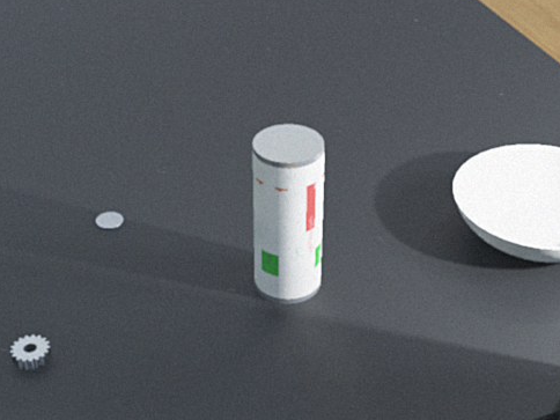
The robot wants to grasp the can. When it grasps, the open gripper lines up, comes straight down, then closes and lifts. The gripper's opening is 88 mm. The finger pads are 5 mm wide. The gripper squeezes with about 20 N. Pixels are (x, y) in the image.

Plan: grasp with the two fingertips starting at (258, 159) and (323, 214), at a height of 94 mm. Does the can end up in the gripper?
Yes
